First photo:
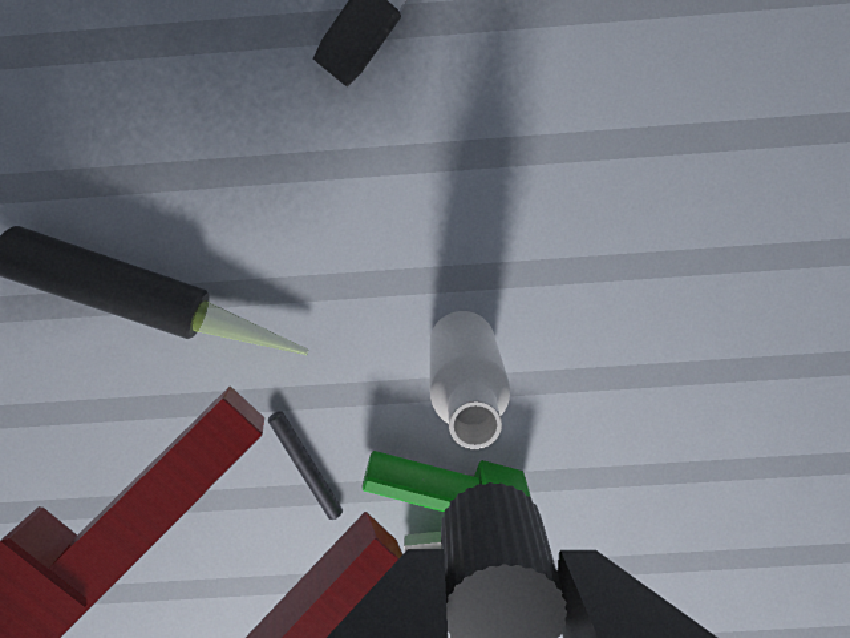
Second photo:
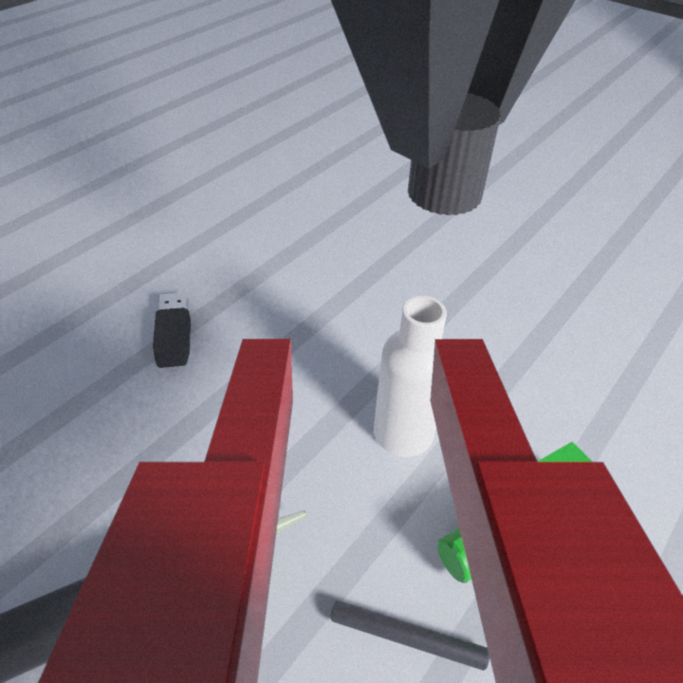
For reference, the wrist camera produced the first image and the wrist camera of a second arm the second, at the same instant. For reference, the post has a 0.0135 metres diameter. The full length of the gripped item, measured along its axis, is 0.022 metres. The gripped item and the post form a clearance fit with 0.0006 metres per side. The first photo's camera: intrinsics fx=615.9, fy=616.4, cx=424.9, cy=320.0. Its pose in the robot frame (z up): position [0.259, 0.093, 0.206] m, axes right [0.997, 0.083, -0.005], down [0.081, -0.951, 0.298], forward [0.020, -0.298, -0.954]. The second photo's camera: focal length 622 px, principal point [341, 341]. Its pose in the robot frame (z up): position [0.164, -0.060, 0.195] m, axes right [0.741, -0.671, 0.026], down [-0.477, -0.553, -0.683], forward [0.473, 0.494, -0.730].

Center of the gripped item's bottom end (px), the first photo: [491, 526]
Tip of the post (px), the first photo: [475, 425]
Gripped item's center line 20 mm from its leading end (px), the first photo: [503, 604]
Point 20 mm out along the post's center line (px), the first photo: [481, 466]
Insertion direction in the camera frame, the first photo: [0.00, -0.30, 0.95]
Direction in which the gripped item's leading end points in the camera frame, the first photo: [0.00, -0.30, 0.95]
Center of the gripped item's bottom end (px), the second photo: [444, 193]
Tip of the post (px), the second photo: [424, 310]
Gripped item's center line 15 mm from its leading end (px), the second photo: [453, 139]
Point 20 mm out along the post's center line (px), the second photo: [433, 259]
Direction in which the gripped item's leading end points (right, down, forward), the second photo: [-0.03, 0.68, 0.73]
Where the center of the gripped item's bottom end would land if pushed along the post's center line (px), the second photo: [424, 310]
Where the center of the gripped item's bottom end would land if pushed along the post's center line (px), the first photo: [475, 425]
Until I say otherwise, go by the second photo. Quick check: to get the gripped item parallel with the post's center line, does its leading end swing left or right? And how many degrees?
0°
